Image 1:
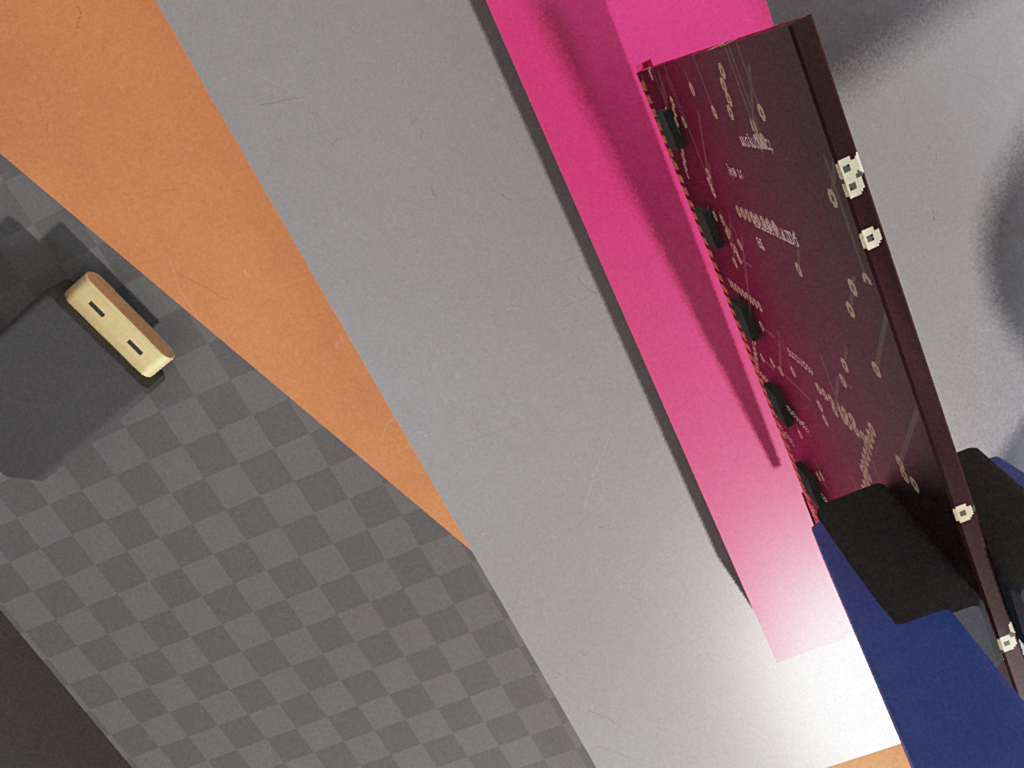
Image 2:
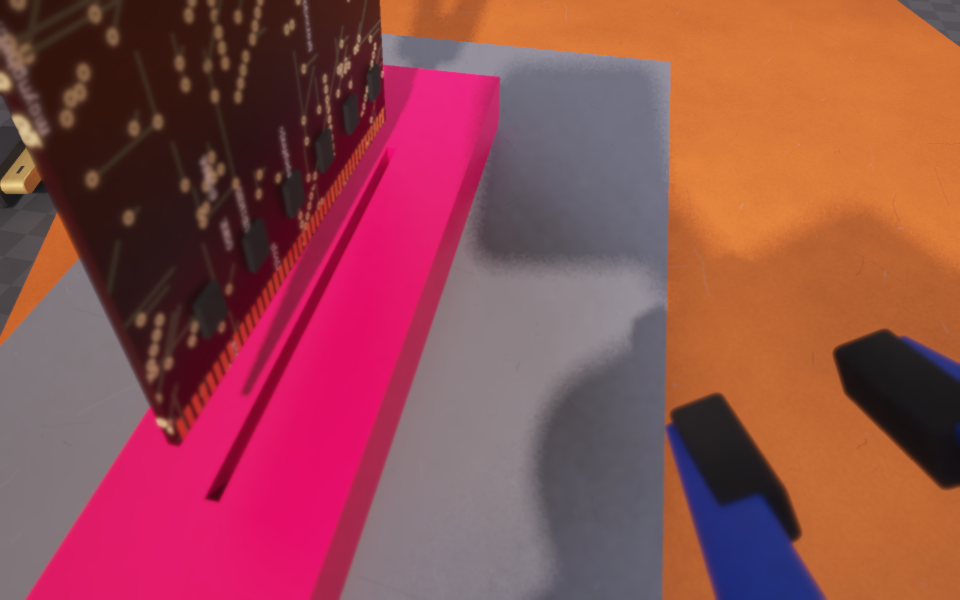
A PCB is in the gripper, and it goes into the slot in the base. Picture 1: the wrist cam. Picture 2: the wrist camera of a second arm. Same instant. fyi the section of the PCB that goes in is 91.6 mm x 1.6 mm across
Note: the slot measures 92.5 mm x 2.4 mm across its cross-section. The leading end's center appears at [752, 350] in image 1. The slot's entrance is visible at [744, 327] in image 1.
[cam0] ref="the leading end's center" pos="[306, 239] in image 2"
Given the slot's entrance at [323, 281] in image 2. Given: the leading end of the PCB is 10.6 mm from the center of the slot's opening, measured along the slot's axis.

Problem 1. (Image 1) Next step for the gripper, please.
Swing the PCB's tail end 4° down in the image, pivoting on its leading end. Move the PCB 1.4 mm right. Then slide it straight in.

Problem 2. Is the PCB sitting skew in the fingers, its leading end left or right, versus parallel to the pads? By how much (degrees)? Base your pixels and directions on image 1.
left, 2°
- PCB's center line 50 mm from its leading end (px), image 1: [886, 484]
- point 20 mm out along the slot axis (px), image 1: [779, 370]
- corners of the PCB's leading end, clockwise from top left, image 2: [376, 124], [382, 125], [188, 433], [177, 431]
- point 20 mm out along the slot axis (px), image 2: [304, 200]
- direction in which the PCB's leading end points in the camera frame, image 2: [-0.05, 0.72, 0.69]
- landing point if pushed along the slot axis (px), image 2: [316, 279]
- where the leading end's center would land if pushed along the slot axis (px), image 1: [735, 329]
